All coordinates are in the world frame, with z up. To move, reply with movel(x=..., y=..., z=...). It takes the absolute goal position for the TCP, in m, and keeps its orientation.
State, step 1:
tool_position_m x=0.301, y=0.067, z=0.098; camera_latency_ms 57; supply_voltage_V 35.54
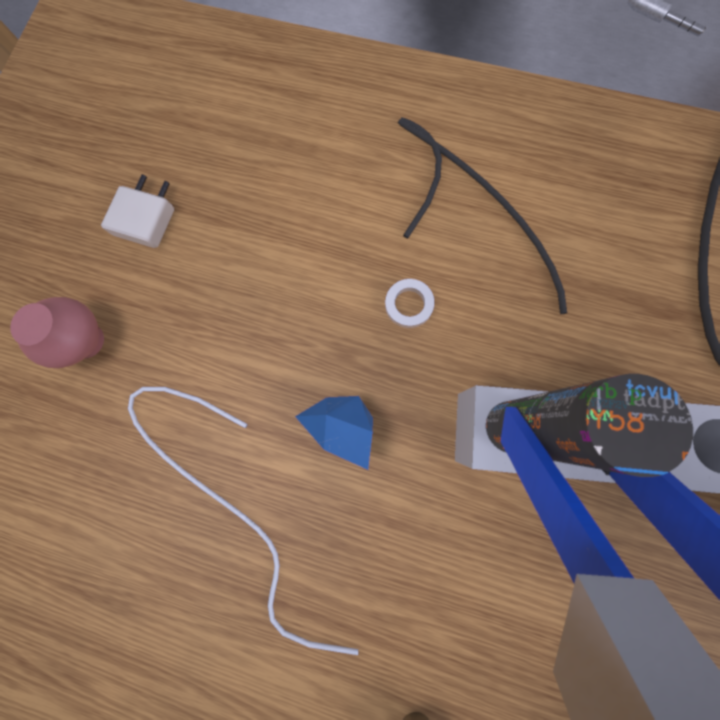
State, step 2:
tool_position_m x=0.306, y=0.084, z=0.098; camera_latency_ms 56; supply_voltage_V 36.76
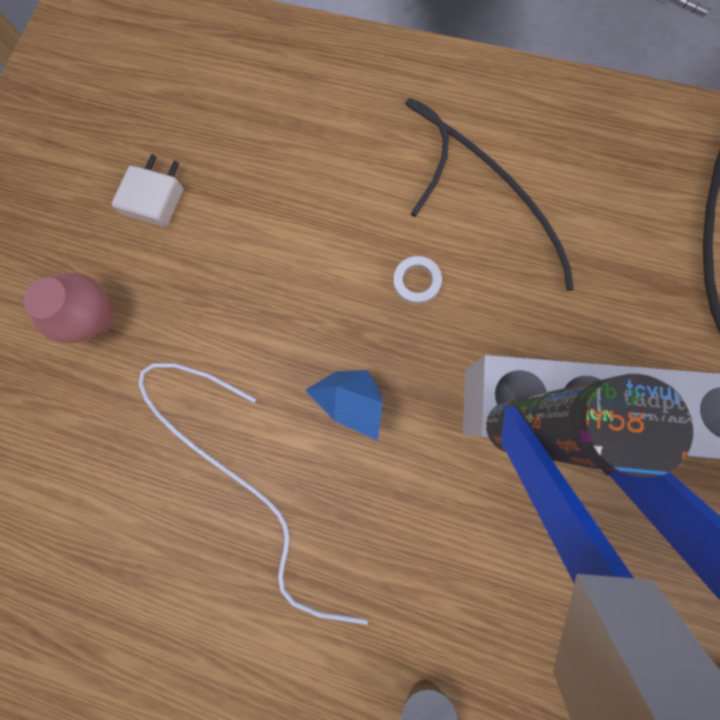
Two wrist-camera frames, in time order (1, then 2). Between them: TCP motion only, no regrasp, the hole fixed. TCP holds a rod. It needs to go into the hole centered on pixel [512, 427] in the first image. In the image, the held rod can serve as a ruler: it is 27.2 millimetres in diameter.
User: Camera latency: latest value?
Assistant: 56 ms
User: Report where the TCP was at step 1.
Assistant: x=0.301, y=0.067, z=0.098
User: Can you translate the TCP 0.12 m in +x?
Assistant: movel(x=0.426, y=0.084, z=0.098)
